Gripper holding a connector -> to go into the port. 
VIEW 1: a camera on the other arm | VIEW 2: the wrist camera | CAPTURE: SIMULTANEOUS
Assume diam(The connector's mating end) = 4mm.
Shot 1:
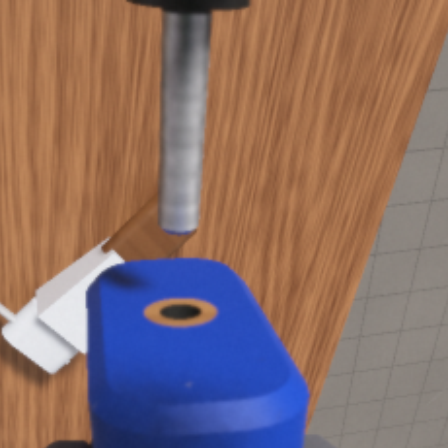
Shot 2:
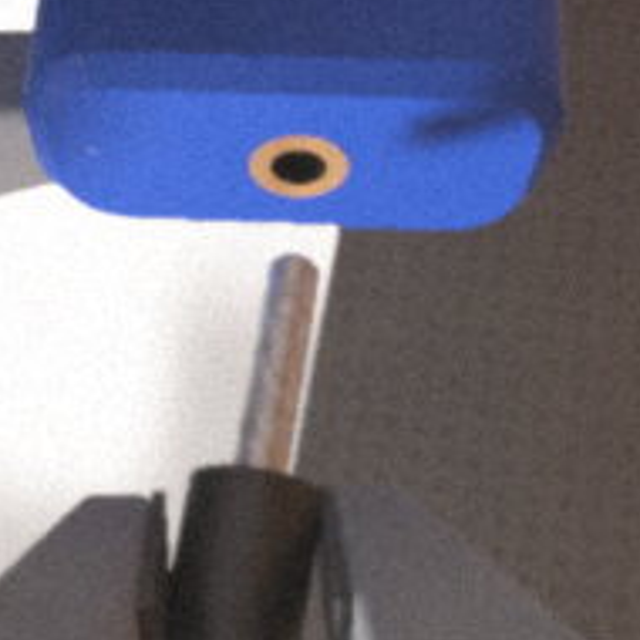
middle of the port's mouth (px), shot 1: (180, 312)
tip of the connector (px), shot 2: (295, 262)
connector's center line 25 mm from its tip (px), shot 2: (239, 583)
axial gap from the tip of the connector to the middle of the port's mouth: 0.0084 m

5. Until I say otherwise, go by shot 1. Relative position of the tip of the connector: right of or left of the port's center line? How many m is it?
left, 0.0002 m

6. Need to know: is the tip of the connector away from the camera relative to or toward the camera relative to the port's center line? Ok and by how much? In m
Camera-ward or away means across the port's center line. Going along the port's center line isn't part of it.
0.0000 m
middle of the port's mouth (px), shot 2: (298, 167)
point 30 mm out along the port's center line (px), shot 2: (285, 537)

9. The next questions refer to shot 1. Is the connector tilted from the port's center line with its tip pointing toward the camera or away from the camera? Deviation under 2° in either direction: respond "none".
away

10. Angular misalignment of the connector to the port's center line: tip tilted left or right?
left

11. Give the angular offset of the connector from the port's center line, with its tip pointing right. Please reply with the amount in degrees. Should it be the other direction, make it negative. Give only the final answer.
-3
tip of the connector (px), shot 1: (177, 229)
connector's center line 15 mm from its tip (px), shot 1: (185, 47)
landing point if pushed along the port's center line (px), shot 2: (299, 165)
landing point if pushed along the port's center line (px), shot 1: (178, 312)
